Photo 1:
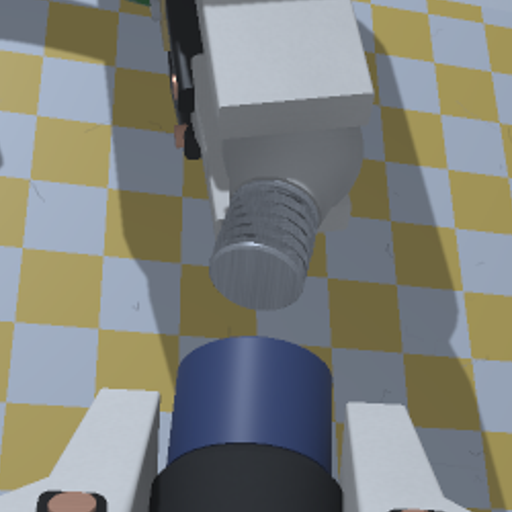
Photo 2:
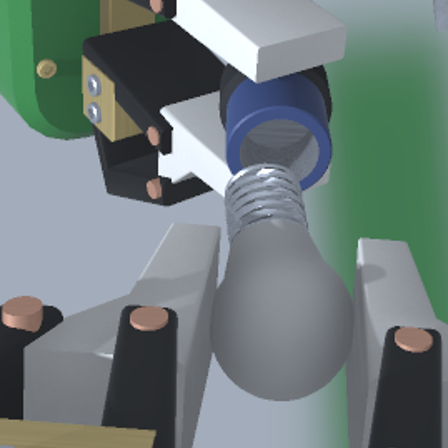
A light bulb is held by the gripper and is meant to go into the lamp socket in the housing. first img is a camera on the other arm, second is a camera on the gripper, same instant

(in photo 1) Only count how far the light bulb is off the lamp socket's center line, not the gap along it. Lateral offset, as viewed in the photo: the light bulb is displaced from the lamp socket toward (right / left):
Left
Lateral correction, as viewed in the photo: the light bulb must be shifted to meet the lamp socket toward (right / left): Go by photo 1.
Right
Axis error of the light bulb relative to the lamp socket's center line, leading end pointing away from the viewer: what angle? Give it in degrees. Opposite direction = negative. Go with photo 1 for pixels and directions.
-6
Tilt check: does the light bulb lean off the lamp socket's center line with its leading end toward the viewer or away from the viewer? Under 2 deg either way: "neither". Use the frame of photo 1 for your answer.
Toward
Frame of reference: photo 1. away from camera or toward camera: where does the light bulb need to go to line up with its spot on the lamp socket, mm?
away from camera, 3.7 mm
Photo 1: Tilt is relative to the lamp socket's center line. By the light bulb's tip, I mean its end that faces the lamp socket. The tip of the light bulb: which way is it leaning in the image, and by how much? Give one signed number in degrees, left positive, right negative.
9°
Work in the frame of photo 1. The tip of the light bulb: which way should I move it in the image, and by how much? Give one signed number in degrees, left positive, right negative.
-9°
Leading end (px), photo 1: (255, 280)
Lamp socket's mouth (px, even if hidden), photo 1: (254, 377)
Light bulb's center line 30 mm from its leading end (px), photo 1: (294, 142)
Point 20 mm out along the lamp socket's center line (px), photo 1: (262, 257)
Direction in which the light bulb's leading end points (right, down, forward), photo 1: [-0.17, 0.66, -0.73]
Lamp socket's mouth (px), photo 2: (279, 153)
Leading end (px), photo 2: (261, 189)
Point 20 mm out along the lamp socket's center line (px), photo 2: (283, 217)
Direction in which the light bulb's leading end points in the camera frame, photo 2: [-0.17, -0.58, 0.79]
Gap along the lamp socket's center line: 13.2 mm
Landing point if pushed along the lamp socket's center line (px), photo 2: (260, 149)
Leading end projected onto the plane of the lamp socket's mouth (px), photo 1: (249, 361)
